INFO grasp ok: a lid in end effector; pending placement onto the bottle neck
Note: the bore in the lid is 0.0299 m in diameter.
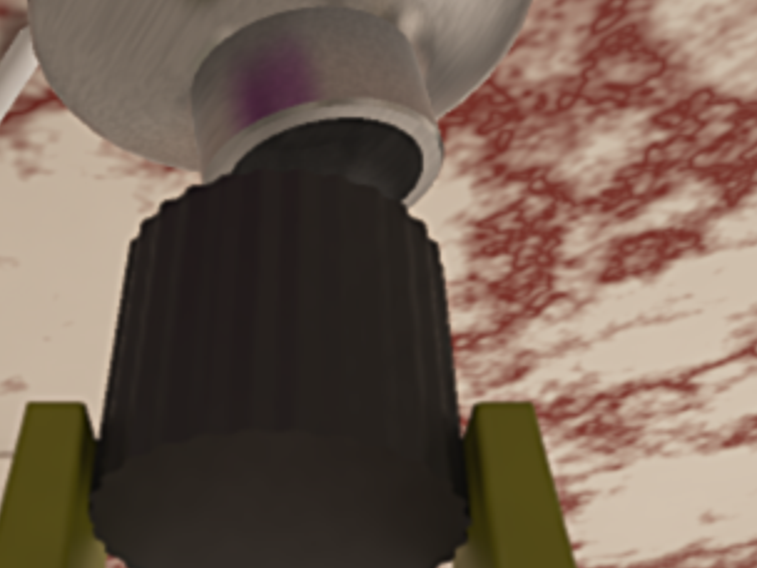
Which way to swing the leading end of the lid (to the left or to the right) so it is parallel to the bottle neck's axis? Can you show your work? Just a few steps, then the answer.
Leading end at [284, 277]
20 mm back along its center line: [279, 449]
If it were straight, that would be at [317, 460]
The difference has a component of 33.7 px to the left
At about 10.7 px/mm, that's 33.7 / 10.7 = 3.1 mm
Its back end leans asin(3.1 / 20) = 9° that way, so its leading end points to the right
=> Left
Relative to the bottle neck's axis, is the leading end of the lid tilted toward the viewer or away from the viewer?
Away
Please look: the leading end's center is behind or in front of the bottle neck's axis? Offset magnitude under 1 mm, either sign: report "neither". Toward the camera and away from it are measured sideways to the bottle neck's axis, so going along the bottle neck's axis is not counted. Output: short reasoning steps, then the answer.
Leading end at [284, 277], bottle neck at [325, 181]
Gap along the axis ≈ 15.5 mm
Pushed straight on, it lands at [263, 160]
Its miss has a component of 32.5 px toward the viewer
Scale that way ≈ 4.9 px/mm
Offset = 32.5 / 4.9 = 6.6 mm
=> In front
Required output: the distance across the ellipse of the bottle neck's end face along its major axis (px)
236
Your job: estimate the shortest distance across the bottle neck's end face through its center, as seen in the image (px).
133
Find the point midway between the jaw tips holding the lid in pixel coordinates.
[279, 453]
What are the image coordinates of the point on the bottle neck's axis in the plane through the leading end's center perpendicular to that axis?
[350, 294]
